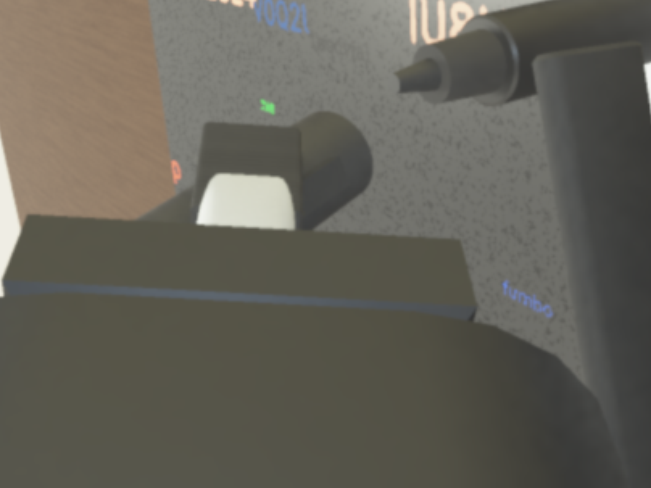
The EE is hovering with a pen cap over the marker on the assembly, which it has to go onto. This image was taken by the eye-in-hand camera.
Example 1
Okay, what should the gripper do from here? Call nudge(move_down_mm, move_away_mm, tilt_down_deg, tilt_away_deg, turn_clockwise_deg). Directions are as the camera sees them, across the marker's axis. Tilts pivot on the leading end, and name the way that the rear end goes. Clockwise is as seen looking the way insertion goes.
nudge(-9.1, 2.5, -12, 19, 0)
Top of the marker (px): [393, 83]
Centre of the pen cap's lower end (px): [334, 154]
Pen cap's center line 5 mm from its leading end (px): [316, 166]
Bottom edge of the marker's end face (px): [396, 93]
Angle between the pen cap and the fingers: 37 degrees
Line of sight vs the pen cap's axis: 43 degrees
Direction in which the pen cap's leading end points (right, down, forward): [0.60, -0.44, 0.67]
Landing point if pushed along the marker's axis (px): [414, 132]
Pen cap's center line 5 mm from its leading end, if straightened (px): [308, 161]
